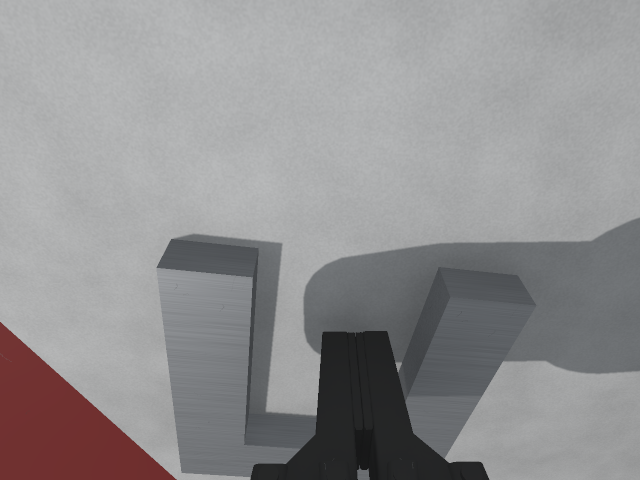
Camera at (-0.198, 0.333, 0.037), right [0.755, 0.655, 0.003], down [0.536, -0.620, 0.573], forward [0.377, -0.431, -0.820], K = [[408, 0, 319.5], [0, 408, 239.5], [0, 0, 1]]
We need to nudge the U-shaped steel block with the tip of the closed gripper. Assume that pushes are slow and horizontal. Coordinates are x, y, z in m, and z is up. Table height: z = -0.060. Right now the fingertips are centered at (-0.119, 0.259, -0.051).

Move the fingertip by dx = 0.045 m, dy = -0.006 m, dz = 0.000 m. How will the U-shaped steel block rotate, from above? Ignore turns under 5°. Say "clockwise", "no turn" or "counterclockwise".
clockwise
